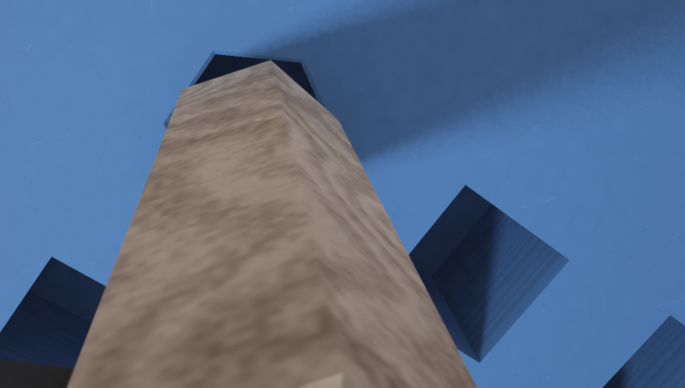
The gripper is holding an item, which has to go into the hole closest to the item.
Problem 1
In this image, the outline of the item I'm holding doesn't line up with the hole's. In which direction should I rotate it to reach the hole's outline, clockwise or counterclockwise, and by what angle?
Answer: Clockwise, 24°.
